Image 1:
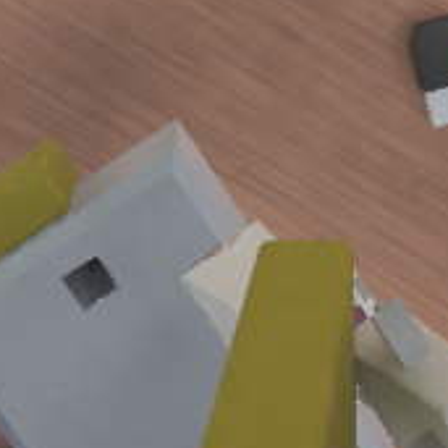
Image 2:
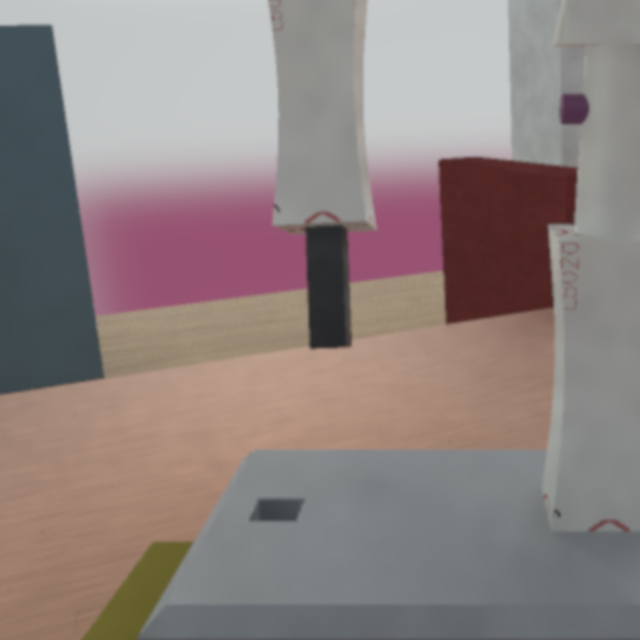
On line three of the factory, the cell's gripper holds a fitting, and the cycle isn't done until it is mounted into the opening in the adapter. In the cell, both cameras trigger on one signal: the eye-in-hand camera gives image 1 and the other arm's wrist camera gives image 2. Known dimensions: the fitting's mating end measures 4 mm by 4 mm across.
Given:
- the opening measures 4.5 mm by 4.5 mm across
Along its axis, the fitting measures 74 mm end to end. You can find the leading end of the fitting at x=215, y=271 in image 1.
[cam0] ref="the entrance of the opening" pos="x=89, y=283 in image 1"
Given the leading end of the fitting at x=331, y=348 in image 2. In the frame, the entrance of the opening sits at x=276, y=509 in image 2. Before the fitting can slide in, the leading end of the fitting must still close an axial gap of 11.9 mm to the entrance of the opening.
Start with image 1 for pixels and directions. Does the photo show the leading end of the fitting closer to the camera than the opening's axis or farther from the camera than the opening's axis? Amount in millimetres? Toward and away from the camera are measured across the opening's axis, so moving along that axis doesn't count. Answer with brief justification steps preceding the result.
Image 1: leading end at x=215, y=271, opening at x=89, y=283
Image 2: leading end at x=331, y=348, opening at x=276, y=509
Let g be the gap along the axis, d the offset away from image 1's camera, and s the offset to the right in image 1
s ≈ 13.3 mm
In image 1 it looks -2.8 mm out along the axis: 0.33 g + 0.94 d - 0.12 s = -2.8
In image 2 it looks 16.3 mm out along the axis: 0.89 g - 0.35 d + 0.29 s = 16.3
Solving: g = 11.8 mm, d = -5.4 mm
=> closer, 5.4 mm
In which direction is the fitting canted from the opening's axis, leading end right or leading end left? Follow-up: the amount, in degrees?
left, 11°
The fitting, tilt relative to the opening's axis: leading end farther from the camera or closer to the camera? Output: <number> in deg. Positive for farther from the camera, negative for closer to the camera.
11
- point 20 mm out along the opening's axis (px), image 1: x=74, y=355
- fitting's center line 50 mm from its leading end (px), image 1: x=377, y=368
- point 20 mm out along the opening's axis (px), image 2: x=265, y=306
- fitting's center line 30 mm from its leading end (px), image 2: x=321, y=74
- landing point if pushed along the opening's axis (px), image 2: x=334, y=449
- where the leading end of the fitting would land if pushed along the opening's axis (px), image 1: x=213, y=236
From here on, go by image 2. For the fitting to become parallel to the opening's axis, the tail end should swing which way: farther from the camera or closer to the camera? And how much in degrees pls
closer, 16°
